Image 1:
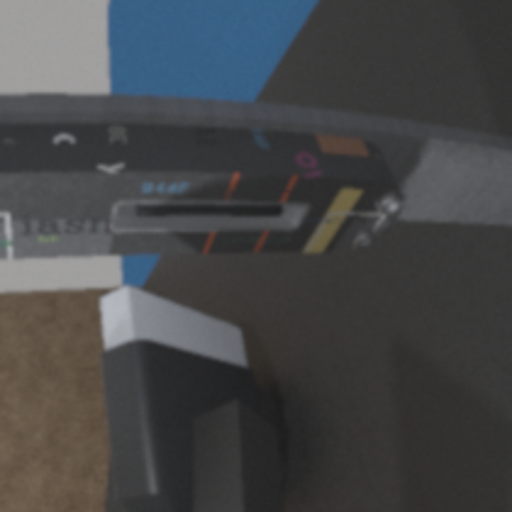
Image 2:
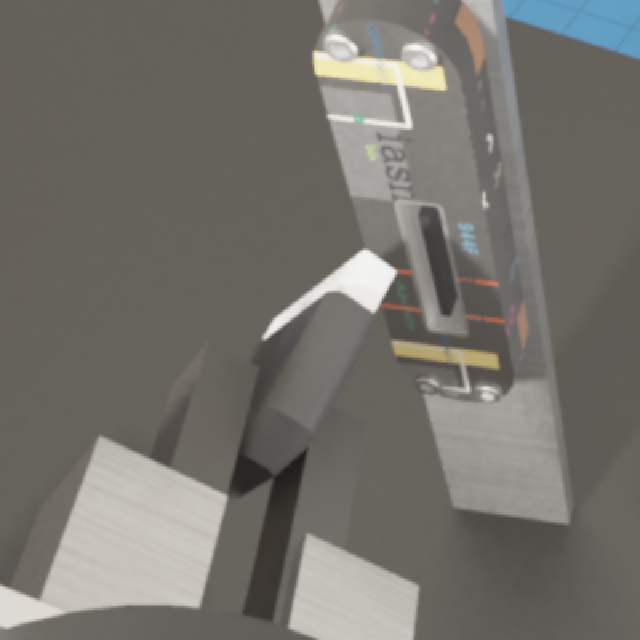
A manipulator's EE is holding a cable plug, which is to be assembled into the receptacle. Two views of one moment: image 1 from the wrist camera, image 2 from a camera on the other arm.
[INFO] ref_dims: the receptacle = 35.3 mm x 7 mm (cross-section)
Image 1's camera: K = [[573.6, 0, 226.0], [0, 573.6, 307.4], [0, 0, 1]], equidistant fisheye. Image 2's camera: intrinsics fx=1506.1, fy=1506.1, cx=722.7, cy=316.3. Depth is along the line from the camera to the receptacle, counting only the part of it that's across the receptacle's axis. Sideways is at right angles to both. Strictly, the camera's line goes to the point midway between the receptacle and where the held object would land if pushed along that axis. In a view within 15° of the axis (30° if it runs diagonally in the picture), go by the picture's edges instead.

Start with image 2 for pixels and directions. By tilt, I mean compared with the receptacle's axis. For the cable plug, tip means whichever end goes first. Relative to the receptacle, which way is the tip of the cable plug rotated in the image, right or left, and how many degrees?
Right, 7 degrees

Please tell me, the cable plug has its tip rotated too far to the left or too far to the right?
Too far to the right.

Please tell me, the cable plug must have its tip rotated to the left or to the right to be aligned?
To the left.

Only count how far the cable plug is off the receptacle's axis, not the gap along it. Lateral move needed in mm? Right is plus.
14 mm

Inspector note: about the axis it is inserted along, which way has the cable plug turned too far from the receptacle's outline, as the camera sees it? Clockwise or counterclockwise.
clockwise

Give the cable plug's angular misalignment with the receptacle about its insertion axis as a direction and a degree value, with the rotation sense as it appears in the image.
clockwise 40 deg

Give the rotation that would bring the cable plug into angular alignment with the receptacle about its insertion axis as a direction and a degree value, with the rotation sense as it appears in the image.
anticlockwise 40 deg

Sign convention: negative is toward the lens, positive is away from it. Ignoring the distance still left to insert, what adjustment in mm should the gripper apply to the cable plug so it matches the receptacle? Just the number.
1

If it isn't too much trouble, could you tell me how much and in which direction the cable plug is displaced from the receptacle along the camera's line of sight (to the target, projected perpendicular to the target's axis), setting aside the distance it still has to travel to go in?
1 mm toward the camera
